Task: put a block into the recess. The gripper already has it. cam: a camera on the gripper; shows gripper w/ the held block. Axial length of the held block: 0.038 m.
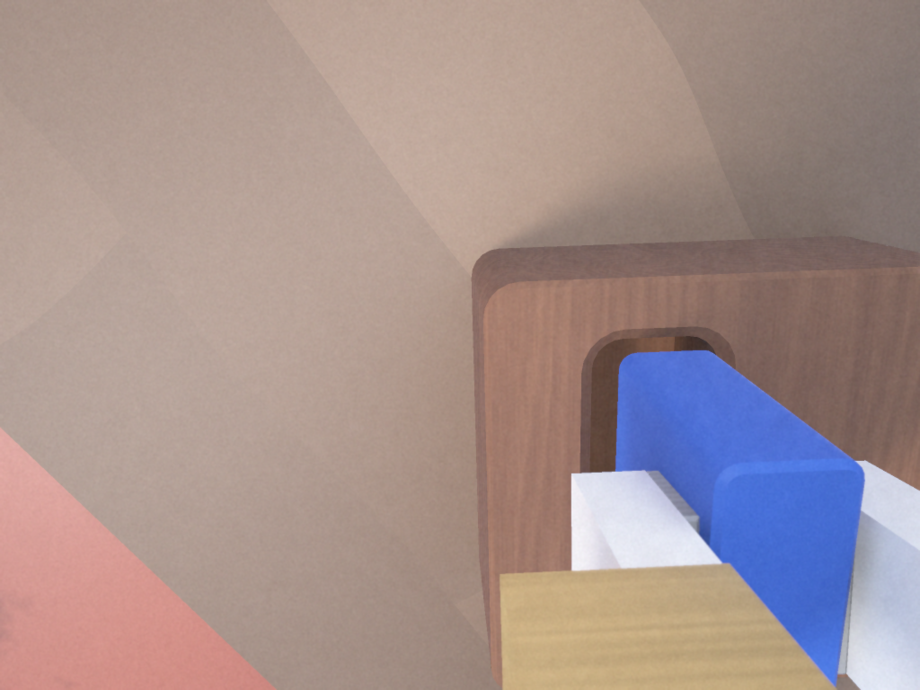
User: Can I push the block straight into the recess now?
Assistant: Yes. It's lined up and straight, so slide it straight in.
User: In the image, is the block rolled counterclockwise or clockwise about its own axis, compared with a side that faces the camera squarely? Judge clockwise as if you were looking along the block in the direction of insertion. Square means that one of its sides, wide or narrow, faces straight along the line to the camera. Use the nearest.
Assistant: clockwise
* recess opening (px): (654, 462)
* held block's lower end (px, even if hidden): (662, 458)
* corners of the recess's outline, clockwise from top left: (595, 343), (724, 338), (707, 569), (590, 574)
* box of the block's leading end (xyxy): [616, 353, 712, 555]
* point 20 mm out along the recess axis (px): (700, 528)
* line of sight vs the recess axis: 30°
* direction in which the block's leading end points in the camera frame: [-0.03, -0.28, 0.96]
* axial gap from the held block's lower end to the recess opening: 2 mm
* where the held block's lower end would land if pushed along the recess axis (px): (658, 453)
